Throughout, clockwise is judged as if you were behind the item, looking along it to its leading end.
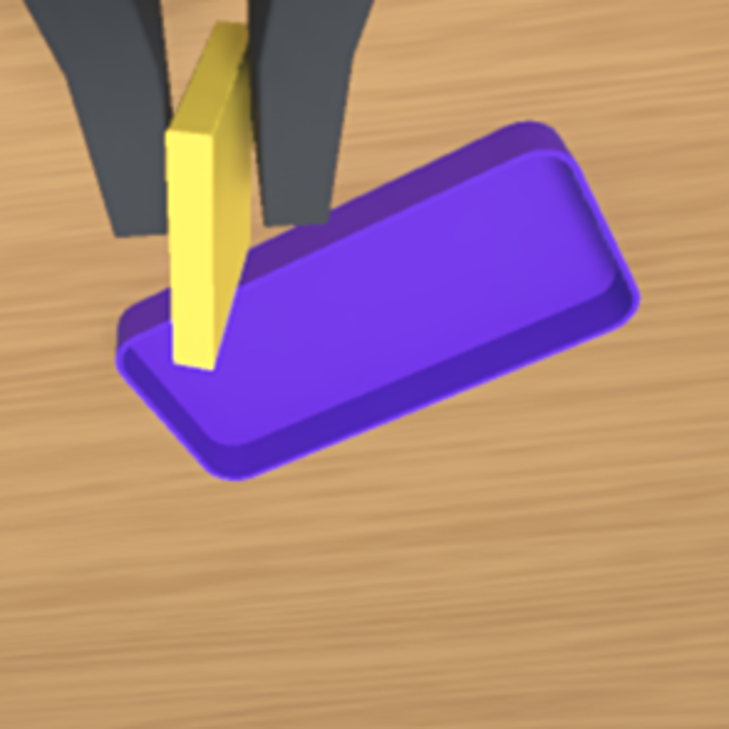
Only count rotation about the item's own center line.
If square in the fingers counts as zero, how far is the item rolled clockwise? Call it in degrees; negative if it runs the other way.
15
